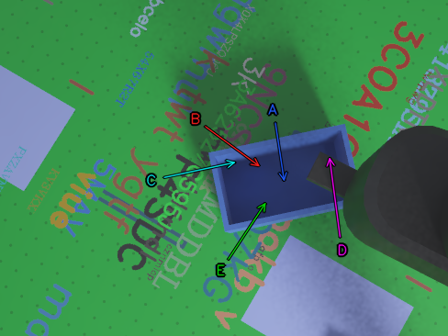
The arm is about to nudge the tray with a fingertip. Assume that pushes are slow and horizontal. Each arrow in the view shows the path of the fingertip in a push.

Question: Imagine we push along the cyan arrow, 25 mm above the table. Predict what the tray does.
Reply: It slides, and turns clockwise by about 10° (seen from above).
